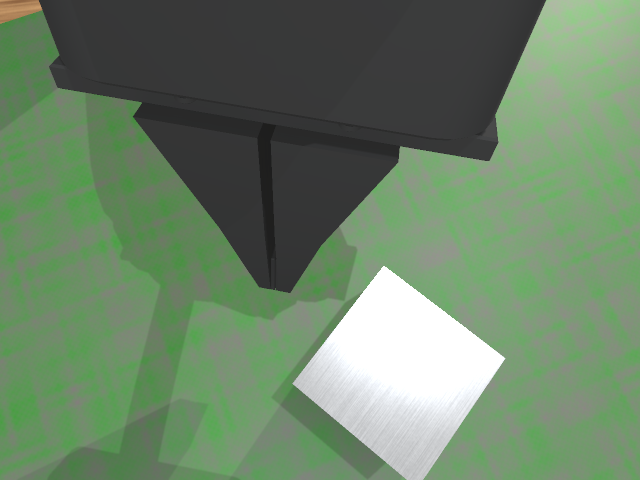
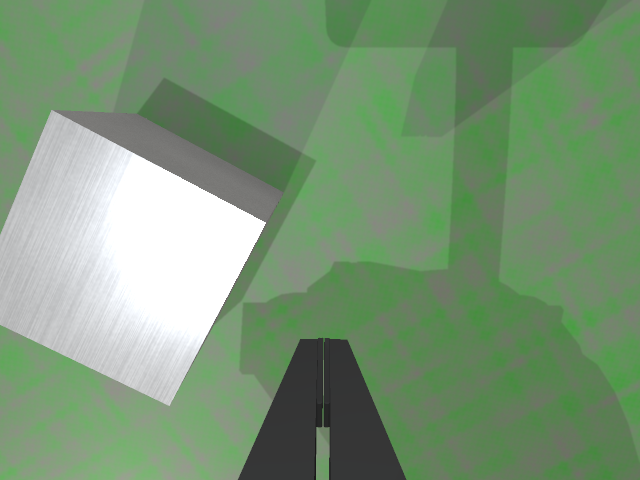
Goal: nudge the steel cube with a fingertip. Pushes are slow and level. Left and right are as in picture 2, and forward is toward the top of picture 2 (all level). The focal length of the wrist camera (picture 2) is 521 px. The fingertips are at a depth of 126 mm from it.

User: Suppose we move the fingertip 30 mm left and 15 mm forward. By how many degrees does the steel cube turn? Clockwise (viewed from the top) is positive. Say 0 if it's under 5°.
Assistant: 0

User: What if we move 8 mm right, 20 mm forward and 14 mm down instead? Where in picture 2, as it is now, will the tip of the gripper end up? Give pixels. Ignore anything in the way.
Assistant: [353, 253]

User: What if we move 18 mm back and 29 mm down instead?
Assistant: [324, 363]

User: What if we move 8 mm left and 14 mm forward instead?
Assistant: [289, 295]

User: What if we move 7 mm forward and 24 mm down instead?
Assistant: [324, 290]

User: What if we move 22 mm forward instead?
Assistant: [323, 262]

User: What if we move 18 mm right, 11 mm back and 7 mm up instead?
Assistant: [401, 407]

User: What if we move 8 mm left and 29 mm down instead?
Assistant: [296, 308]
